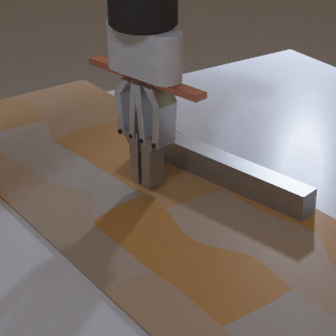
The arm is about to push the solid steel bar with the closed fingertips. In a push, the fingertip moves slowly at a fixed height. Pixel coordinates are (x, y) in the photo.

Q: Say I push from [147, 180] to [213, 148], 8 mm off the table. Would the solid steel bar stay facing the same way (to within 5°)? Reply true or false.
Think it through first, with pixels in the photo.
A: In the photo, it goes mostly right.
The center of mass is at [220, 167].
The push's line passes above the center of mass.
Pushing right, above the center of mass, turns it clockwise.
Answer: false
